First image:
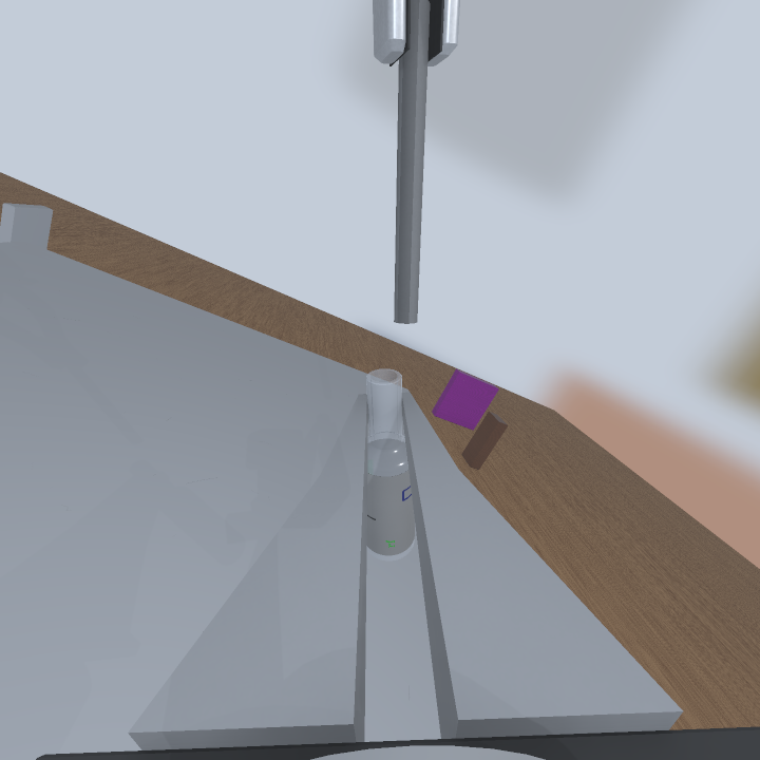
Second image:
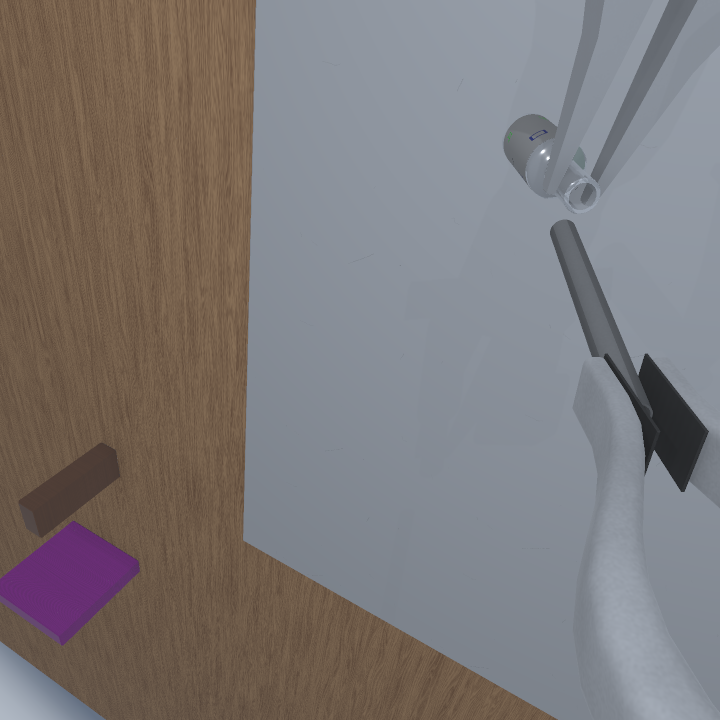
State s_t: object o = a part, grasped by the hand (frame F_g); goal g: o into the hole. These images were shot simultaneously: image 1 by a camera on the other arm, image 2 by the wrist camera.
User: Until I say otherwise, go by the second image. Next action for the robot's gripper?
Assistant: Swing the part's tail end 4 degrees right and 7 degrees toward the top of the picture, pivoting on its tip. Move the part 11.9 mm right and 6.9 mm toward the top of the picture. Then guide it straight in.

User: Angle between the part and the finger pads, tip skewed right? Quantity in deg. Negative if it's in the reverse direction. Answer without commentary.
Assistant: +4

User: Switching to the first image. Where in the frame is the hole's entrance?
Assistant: (384,375)

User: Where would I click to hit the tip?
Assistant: (405,321)

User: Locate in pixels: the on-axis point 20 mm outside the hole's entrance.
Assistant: (382,327)

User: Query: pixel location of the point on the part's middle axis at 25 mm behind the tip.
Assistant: (407,255)

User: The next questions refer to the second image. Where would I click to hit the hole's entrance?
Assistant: (582,196)

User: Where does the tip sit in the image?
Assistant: (562,231)

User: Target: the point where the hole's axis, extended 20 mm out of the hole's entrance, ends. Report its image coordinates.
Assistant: (599,214)

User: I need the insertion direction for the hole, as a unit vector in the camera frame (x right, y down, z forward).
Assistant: [-0.01, -0.56, 0.83]

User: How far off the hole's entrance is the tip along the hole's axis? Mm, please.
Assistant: 18.8 mm

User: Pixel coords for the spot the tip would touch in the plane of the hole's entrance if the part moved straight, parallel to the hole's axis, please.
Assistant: (549,213)

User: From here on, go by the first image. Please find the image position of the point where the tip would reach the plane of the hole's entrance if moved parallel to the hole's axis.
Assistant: (405,364)
